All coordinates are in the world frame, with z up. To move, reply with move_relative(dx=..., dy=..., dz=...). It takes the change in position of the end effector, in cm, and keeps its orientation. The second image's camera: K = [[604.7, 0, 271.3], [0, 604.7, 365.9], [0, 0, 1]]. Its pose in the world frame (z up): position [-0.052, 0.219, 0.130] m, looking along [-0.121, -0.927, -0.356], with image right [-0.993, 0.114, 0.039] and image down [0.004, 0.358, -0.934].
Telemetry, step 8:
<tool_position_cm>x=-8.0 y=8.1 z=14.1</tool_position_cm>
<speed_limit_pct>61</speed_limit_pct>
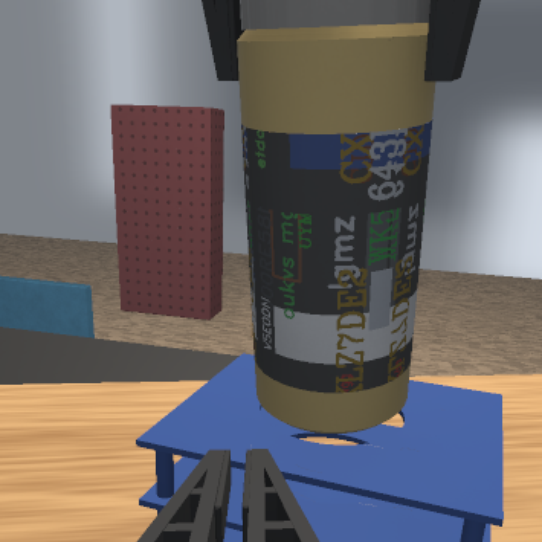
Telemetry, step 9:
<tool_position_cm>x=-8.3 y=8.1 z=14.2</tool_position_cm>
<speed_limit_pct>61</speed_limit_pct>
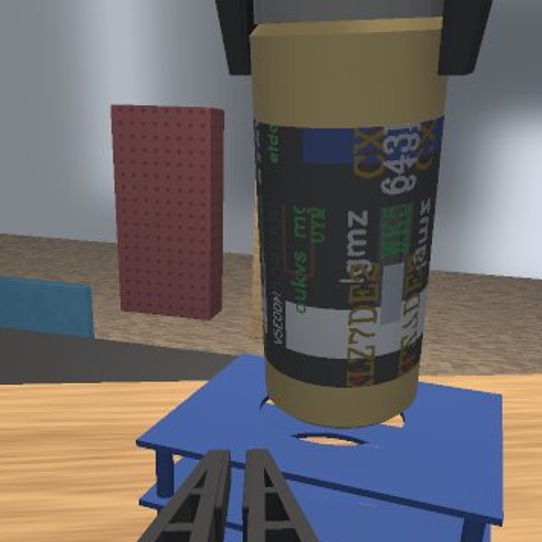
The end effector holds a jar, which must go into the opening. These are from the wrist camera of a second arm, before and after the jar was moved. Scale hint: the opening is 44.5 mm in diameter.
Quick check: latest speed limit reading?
61%
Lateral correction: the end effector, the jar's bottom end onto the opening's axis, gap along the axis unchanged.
move_relative(dx=-0.2, dy=-1.5, dz=0.0)
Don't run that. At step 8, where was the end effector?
x=-8.0 y=8.1 z=14.1
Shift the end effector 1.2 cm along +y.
move_relative(dx=0.0, dy=1.2, dz=0.0)
